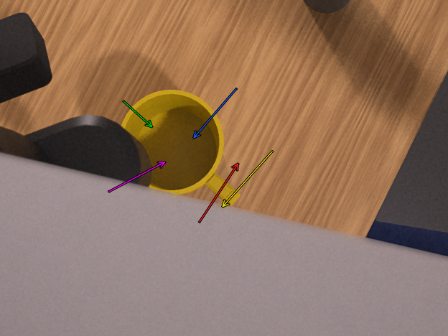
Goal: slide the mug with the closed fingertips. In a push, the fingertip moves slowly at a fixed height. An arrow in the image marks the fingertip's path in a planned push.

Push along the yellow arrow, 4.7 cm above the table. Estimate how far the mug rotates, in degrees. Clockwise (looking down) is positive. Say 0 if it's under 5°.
18
